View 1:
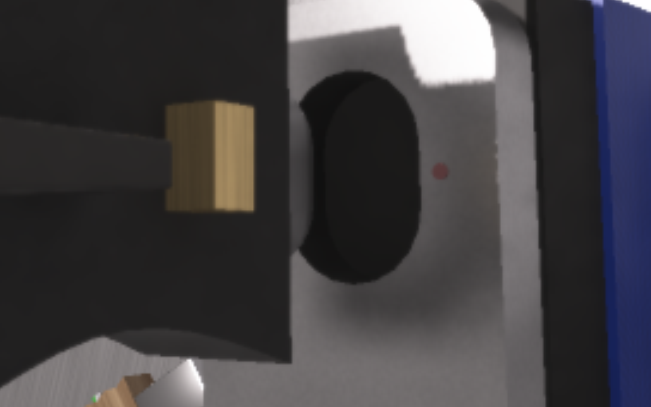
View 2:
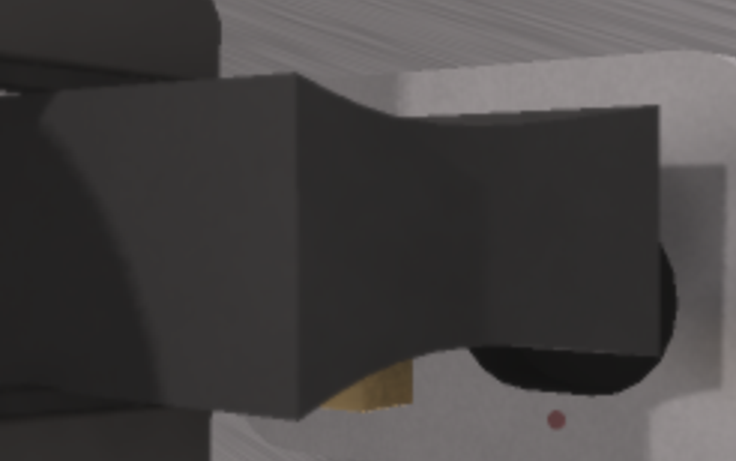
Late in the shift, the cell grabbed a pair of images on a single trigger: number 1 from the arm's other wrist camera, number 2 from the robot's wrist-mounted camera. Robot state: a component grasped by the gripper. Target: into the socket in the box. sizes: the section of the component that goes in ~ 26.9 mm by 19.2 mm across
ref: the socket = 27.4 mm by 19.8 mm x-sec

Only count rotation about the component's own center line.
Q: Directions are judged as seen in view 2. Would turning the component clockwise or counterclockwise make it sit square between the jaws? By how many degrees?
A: 0 degrees

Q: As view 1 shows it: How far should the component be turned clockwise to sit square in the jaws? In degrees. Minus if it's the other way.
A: 0
